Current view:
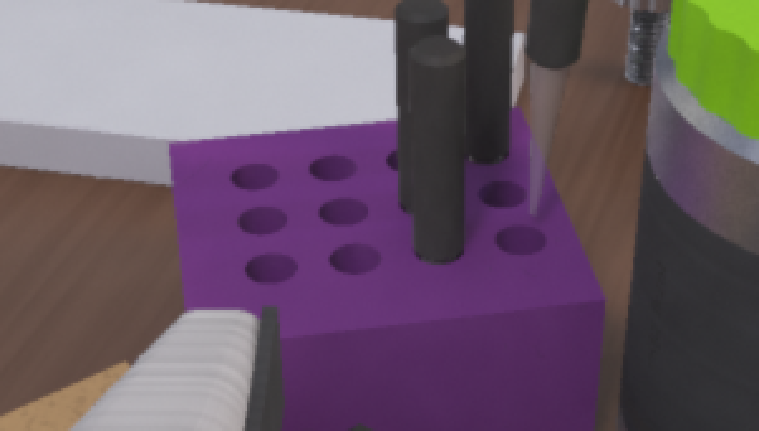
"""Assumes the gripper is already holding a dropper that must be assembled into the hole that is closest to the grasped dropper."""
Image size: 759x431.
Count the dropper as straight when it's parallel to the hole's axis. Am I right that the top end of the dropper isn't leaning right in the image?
No
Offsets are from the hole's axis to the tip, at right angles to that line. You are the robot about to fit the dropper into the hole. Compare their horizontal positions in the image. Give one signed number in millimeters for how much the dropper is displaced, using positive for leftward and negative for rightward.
-1.8 mm
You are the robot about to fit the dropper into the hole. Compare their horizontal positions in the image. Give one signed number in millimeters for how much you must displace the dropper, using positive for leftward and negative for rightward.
+1.8 mm
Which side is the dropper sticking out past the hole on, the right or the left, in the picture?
right
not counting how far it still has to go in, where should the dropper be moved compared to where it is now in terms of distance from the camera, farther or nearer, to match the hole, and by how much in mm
nearer, 2.6 mm
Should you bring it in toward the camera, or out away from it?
In toward the camera
